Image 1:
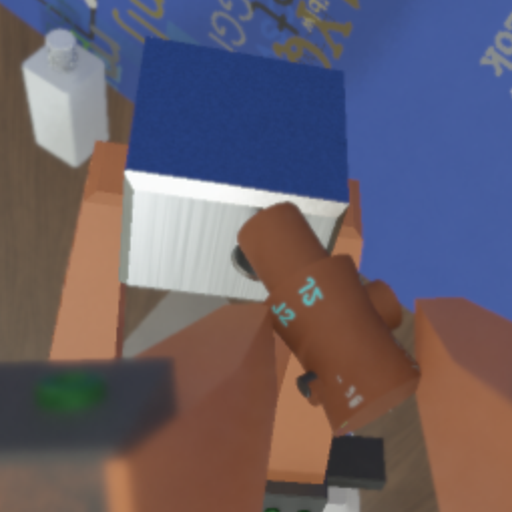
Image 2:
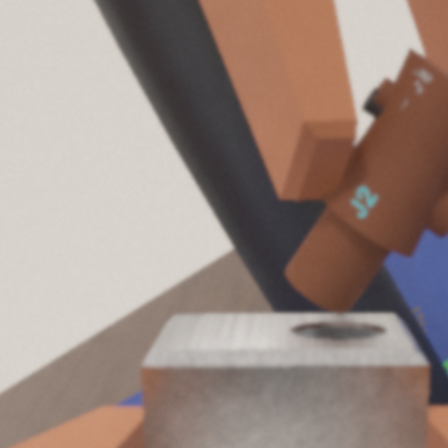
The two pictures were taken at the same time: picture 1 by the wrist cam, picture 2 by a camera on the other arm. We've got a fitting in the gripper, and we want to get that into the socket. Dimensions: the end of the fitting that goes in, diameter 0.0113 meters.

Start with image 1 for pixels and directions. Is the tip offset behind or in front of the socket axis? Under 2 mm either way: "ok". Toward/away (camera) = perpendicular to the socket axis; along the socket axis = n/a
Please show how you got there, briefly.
Image 1: tip at (266, 222), socket at (269, 259)
Image 2: tip at (316, 292), socket at (338, 330)
Let g be the gap along the axis, d the offset away from image 1's camera, and s the offset to the right in image 1
s ≈ -0.7 mm
In image 1 it looks -5.9 mm out along the axis: 0.77 g + 0.63 d = -5.9
In image 2 it looks 5.6 mm out along the axis: 0.98 g - 0.19 d + 0.04 s = 5.6
Solving: g = 3.2 mm, d = -13.2 mm
So: in front

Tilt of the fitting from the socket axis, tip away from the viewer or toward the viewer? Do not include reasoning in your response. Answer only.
toward

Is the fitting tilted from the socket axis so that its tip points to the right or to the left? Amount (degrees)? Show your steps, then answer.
Tip at (266, 222)
30 mm back along its center line: (364, 378)
If it were straight, that would be at (261, 382)
The difference has a component of 106.4 px to the right
At about 6.82 px/mm, that's 106.4 / 6.82 = 15.6 mm
Its rear end leans asin(15.6 / 30) = 31° that way, so its tip points to the left
So: left, 31°
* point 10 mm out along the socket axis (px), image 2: (339, 256)
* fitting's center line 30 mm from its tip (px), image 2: (438, 116)
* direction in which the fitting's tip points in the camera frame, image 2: [-0.54, 0.74, 0.40]
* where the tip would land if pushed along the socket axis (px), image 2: (315, 313)
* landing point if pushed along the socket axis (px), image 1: (266, 207)
